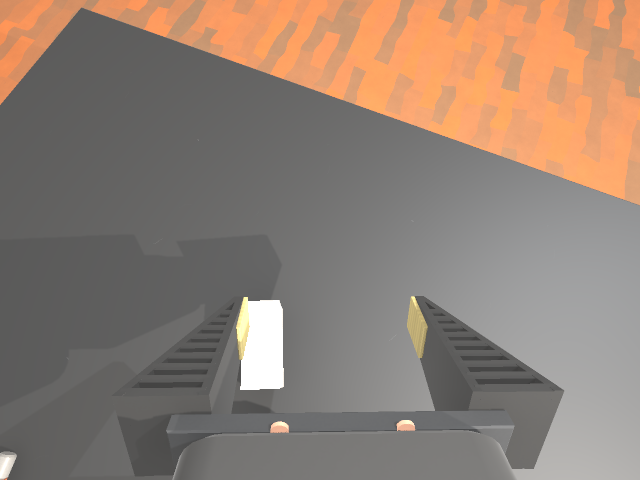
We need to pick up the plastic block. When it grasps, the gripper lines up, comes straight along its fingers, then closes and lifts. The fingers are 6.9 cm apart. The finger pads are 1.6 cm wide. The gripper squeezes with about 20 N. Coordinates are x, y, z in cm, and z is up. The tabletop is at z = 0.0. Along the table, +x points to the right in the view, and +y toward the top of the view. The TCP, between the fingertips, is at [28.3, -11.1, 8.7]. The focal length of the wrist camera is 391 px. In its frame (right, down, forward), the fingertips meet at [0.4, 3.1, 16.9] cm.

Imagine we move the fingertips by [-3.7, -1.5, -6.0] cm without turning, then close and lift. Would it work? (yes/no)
yes

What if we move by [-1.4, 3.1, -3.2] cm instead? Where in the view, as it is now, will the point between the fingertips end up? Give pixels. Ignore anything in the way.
[299, 262]

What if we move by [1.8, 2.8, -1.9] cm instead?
[363, 261]

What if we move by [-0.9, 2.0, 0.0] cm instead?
[308, 267]

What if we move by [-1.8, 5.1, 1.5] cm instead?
[289, 189]

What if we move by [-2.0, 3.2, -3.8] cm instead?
[287, 263]

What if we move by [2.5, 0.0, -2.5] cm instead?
[377, 319]
